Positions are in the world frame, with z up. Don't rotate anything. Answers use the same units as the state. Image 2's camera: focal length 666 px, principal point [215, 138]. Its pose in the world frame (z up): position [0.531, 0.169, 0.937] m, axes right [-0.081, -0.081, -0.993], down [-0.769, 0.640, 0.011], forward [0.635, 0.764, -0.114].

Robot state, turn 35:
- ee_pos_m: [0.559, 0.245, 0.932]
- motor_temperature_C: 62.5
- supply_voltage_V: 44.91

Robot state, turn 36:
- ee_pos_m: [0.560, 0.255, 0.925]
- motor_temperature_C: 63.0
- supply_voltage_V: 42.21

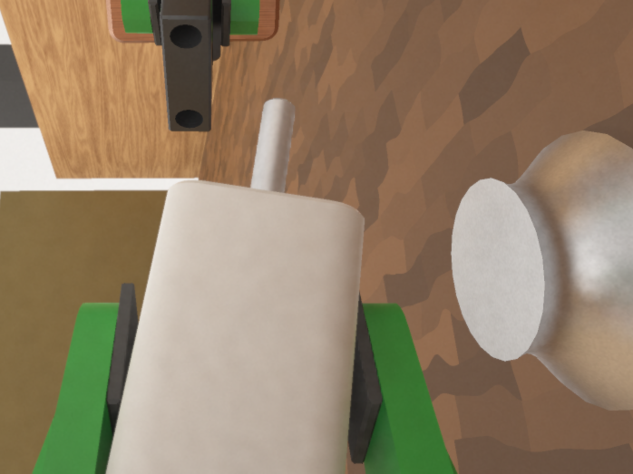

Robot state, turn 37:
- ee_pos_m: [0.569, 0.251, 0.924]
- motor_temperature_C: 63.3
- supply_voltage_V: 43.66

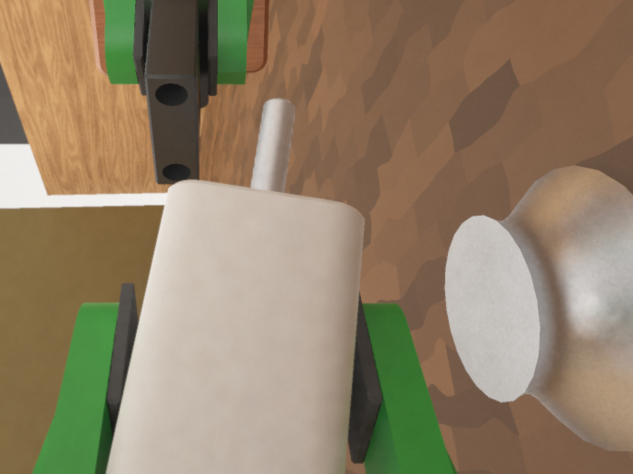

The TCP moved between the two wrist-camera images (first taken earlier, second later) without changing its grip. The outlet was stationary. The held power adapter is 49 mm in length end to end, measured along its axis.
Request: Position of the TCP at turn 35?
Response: [0.559, 0.245, 0.932]

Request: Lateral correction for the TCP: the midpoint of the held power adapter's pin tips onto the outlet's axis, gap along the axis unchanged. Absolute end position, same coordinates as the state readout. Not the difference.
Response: [0.570, 0.256, 0.939]
